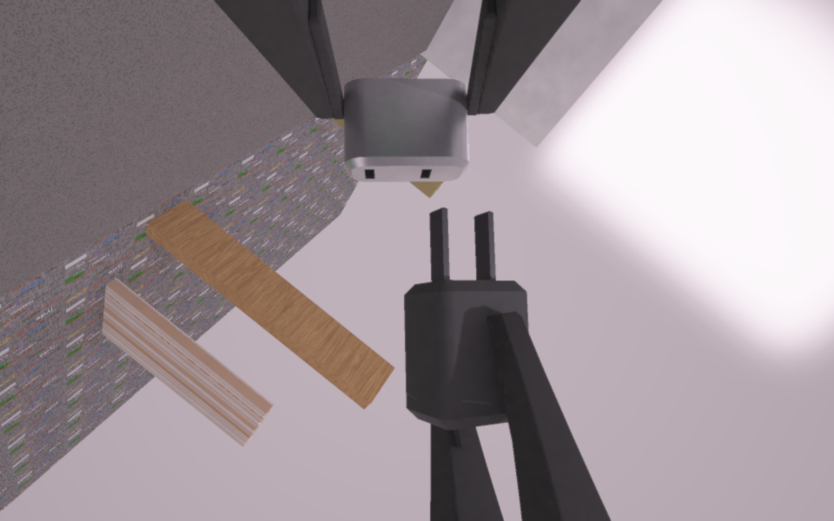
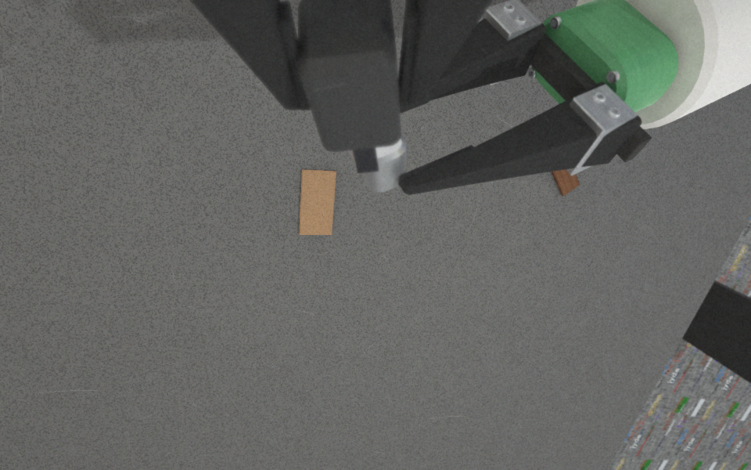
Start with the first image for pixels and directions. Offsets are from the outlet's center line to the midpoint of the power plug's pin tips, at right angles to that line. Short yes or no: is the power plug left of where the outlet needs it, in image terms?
No
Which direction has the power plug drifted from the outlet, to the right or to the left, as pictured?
It has drifted to the right.
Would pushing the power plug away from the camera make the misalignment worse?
Yes
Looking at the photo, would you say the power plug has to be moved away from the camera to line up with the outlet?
No
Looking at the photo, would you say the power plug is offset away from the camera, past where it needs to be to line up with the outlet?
Yes
